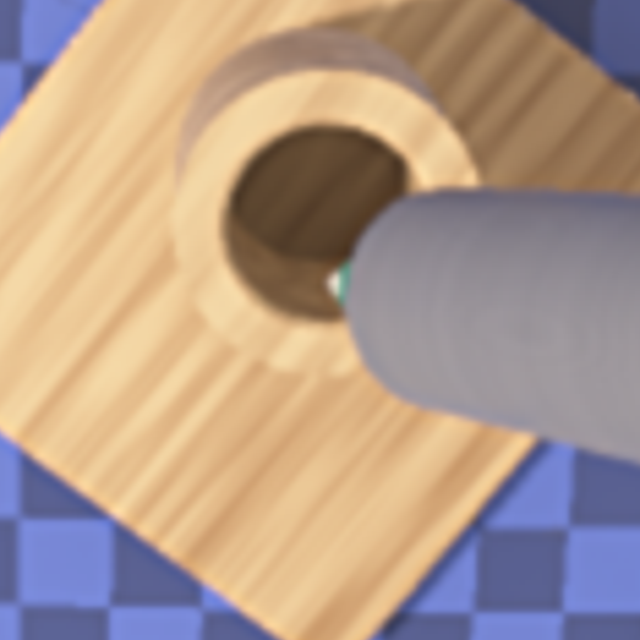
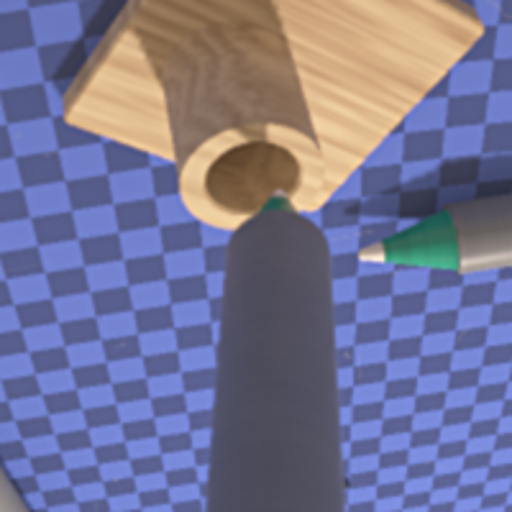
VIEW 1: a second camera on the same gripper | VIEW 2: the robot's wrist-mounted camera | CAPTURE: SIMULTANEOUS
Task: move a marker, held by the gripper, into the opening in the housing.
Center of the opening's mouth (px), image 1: (328, 224)
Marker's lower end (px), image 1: (341, 283)
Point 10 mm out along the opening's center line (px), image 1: (334, 248)
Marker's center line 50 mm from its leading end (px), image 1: (607, 321)
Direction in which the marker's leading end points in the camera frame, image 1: [-0.26, -0.02, 0.97]
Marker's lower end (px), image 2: (278, 193)
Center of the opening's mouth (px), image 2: (252, 179)
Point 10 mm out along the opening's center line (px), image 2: (261, 216)
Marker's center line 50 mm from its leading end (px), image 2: (277, 345)
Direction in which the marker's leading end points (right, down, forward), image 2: [0.00, -0.64, 0.77]
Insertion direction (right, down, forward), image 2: [-0.18, -0.83, 0.52]
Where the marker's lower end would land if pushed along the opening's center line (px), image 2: (273, 172)
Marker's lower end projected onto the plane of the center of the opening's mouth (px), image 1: (337, 269)

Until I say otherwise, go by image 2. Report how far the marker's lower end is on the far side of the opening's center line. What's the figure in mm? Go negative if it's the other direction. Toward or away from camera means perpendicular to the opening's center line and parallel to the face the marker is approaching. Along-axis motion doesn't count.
0

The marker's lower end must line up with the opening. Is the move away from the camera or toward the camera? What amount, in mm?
0 mm

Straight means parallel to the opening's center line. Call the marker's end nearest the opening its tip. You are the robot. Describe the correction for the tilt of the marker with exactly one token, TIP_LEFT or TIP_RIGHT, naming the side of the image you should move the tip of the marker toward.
TIP_LEFT

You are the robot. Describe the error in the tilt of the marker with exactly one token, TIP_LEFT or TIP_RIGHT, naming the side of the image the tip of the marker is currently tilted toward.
TIP_RIGHT

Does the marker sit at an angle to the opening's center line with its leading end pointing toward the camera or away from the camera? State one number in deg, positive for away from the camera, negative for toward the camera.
19.3

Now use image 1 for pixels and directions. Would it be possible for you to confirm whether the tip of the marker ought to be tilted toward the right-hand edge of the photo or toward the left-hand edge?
It ought to be tilted toward the right-hand edge.

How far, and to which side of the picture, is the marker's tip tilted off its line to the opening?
18.1° to the left
